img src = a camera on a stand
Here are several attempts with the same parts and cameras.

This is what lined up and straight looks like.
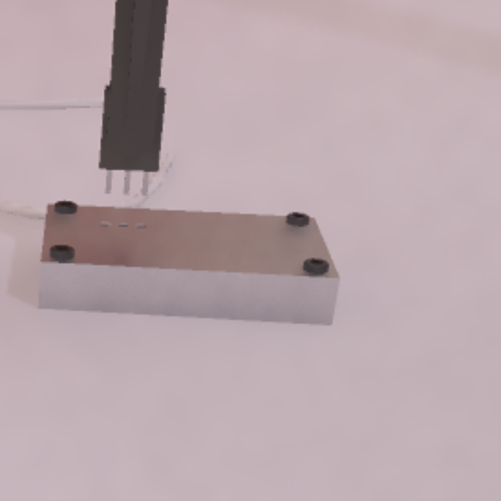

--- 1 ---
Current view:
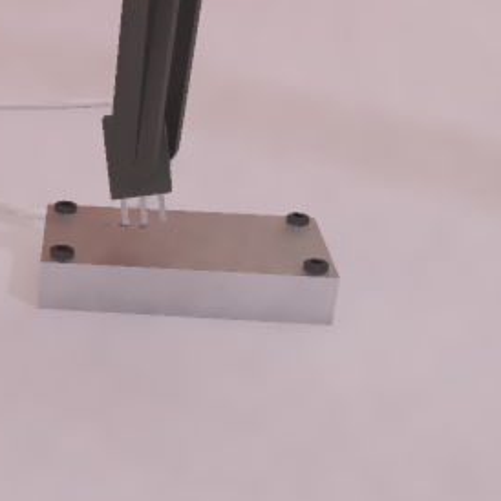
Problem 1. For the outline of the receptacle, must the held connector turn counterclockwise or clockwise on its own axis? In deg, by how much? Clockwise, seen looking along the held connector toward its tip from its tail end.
4.2 degrees counterclockwise
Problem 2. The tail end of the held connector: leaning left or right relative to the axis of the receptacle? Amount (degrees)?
11.3 degrees left
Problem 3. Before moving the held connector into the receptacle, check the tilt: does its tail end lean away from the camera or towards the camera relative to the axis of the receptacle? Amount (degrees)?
7.1 degrees away
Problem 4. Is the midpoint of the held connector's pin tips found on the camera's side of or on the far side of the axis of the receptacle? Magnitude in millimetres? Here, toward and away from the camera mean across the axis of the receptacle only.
13.0 mm to the camera's side
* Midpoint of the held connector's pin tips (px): (144, 222)

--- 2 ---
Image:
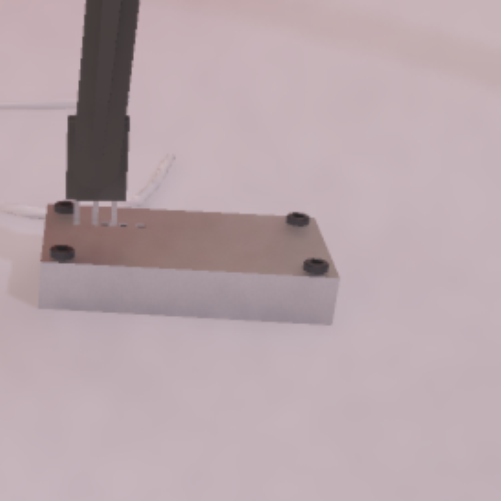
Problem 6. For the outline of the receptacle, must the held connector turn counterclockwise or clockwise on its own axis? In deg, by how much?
0.5 degrees counterclockwise
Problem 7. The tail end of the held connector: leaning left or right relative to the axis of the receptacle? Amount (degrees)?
2.3 degrees left
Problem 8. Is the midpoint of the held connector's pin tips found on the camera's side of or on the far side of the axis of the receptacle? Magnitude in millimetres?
12.5 mm to the camera's side
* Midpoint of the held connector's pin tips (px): (95, 224)

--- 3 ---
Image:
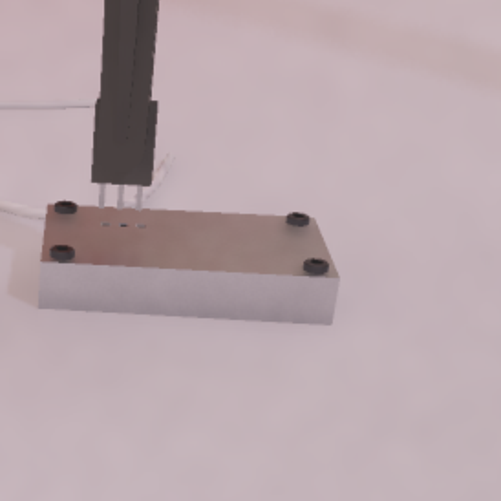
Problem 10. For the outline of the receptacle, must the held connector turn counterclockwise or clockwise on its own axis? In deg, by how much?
5.2 degrees counterclockwise
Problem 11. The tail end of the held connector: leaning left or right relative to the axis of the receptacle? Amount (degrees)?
0.9 degrees left
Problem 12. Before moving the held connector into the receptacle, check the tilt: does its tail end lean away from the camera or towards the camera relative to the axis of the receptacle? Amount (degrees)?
0.2 degrees away
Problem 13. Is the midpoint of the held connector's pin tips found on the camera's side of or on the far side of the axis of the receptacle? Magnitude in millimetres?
8.5 mm to the camera's side
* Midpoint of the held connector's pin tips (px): (119, 208)

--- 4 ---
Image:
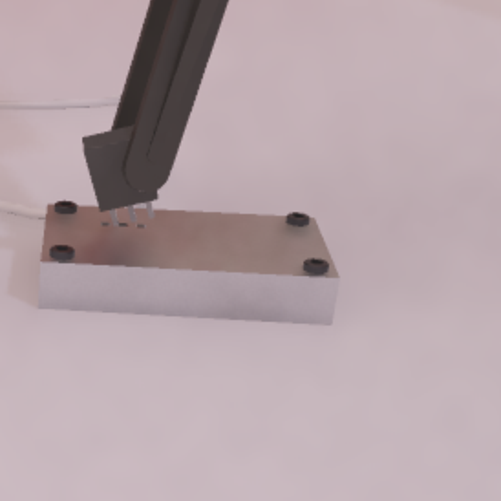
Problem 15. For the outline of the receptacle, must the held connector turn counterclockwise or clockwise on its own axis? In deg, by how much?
1.2 degrees clockwise
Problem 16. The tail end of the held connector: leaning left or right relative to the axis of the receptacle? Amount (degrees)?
15.2 degrees left
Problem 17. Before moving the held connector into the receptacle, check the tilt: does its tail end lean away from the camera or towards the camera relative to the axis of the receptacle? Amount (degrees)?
22.1 degrees towards
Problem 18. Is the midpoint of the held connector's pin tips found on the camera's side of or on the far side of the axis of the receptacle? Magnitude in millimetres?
1.6 mm to the camera's side
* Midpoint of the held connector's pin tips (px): (133, 220)
